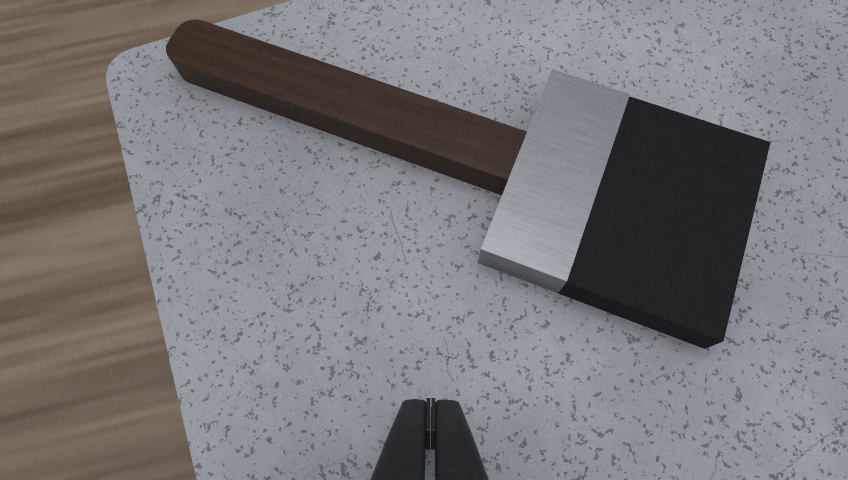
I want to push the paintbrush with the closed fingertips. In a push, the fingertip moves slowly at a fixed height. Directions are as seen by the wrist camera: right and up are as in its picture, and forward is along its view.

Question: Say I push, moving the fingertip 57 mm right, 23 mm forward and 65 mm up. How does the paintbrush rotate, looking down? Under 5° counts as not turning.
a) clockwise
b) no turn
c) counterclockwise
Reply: c

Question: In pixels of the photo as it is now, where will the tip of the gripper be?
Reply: (610, 179)

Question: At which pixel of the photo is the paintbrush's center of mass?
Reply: (520, 165)
